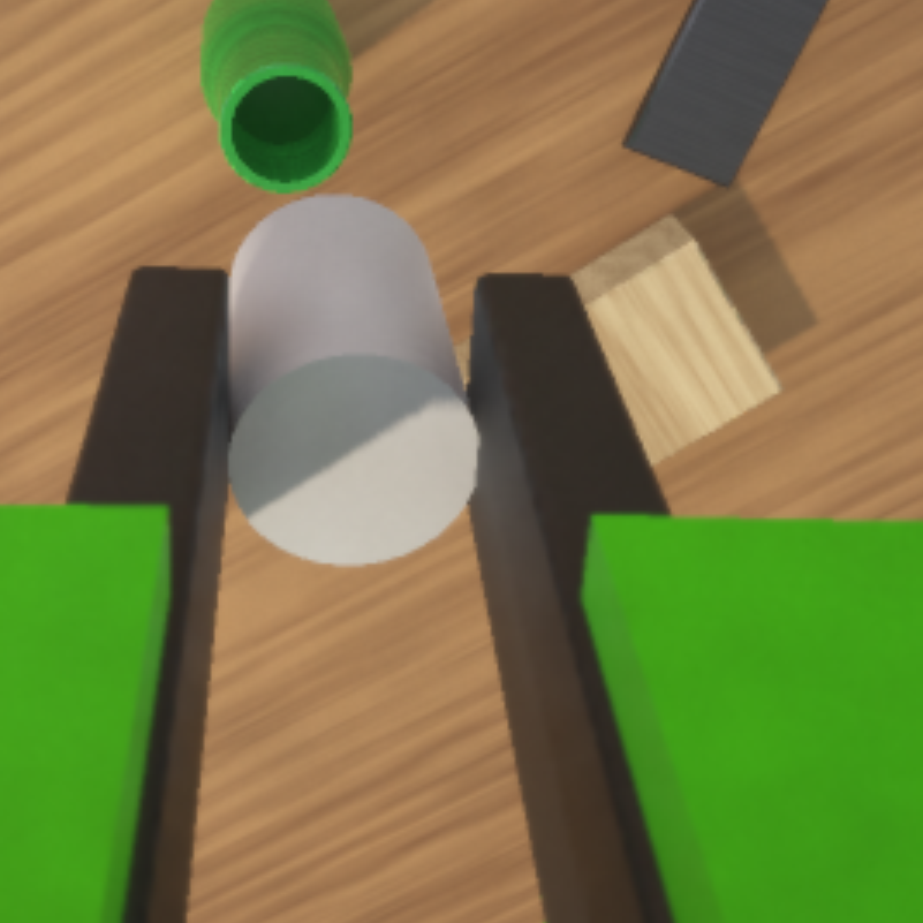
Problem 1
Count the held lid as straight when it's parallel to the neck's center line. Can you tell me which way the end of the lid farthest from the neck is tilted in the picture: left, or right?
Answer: Left
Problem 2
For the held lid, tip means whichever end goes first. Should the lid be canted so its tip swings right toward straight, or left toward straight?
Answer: Left
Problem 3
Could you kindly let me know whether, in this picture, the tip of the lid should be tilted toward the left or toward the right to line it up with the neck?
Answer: The tip should be tilted toward the left.
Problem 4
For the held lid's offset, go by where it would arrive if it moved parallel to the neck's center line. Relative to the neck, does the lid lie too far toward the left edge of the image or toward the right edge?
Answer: It lies too far toward the right edge.
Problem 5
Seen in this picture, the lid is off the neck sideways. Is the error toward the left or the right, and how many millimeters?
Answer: Toward the right, 1.5 mm
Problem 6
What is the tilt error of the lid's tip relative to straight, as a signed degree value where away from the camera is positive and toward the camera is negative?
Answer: -5°
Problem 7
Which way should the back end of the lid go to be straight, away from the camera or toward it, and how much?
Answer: Toward the camera, 5 degrees.
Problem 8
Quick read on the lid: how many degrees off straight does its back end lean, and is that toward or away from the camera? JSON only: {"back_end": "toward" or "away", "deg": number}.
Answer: {"back_end": "away", "deg": 5}
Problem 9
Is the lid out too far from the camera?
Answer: Yes
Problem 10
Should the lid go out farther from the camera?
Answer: No
